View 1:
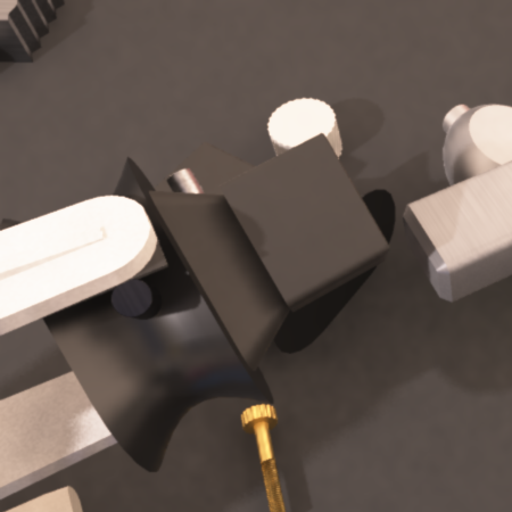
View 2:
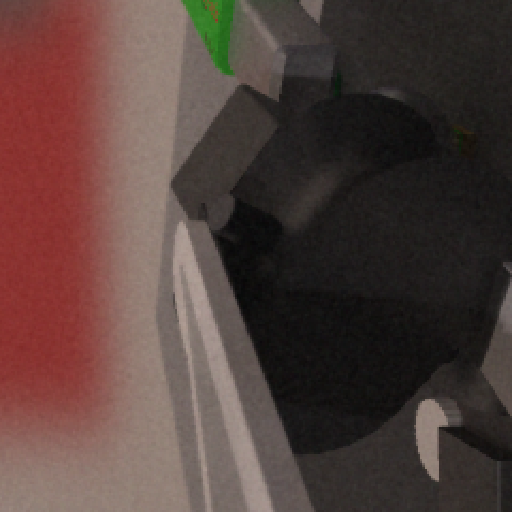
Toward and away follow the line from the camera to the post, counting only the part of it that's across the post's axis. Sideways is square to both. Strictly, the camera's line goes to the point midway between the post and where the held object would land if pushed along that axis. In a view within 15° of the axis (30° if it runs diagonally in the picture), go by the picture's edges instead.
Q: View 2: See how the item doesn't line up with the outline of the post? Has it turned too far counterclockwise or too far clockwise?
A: clockwise
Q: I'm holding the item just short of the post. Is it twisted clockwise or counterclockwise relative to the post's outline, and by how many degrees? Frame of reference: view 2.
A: Clockwise, 31 degrees.
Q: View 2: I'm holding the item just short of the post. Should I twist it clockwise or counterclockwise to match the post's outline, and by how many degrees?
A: Counterclockwise, 31 degrees.
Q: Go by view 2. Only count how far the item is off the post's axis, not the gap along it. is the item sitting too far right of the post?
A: no
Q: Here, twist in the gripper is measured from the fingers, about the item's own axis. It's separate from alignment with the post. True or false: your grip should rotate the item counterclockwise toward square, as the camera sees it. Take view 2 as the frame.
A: True
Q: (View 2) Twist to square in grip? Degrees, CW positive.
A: -31°
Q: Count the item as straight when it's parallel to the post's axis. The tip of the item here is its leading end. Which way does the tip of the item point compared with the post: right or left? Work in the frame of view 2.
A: Left
